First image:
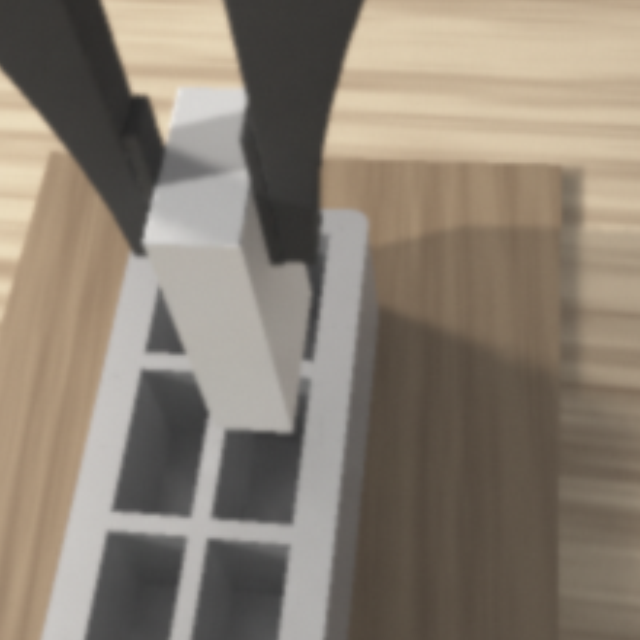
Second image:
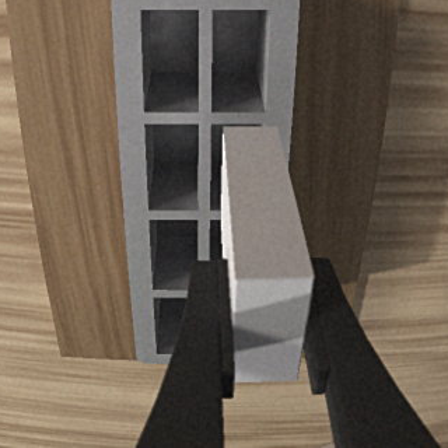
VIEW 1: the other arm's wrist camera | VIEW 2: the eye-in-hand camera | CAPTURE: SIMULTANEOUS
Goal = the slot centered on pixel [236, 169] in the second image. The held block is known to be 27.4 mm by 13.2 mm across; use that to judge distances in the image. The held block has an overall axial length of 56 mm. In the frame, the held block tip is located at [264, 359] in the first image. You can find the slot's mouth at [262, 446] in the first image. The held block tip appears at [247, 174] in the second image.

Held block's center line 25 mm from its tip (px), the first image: [242, 282]
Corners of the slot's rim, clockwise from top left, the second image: [211, 123], [265, 123], [259, 210], [209, 210]
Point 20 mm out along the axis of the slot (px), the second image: [241, 209]
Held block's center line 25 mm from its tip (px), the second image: [255, 233]
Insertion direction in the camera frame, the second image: [0.00, -0.38, 0.93]
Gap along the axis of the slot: 17.0 mm
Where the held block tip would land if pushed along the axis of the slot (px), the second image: [243, 141]
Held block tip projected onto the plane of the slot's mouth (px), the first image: [277, 403]
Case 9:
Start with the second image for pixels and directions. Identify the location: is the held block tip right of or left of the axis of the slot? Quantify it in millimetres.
2.9 mm right
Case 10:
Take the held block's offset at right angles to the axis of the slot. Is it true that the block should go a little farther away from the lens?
Yes
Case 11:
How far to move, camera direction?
8.5 mm away from the camera.
